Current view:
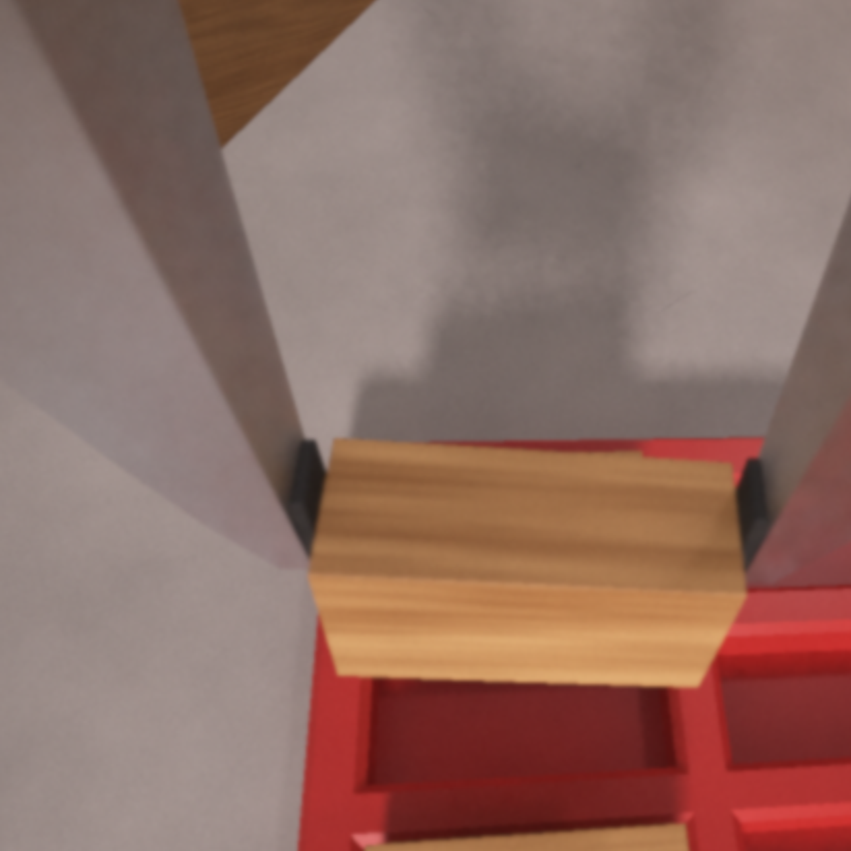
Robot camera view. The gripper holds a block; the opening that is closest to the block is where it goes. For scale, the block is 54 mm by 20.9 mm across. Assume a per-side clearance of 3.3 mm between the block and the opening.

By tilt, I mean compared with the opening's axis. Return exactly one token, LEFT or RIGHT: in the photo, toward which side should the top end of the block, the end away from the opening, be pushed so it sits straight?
LEFT
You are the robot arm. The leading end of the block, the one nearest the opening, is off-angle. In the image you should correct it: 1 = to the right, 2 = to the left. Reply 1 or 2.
1
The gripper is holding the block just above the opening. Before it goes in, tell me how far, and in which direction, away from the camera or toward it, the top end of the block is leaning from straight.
3 degrees, away from the camera
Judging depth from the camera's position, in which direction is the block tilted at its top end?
Away from the camera's position
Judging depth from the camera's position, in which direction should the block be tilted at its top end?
Toward the camera's position
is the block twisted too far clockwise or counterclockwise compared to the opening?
clockwise
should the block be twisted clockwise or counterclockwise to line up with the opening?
counterclockwise
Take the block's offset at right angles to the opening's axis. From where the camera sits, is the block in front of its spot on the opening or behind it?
in front
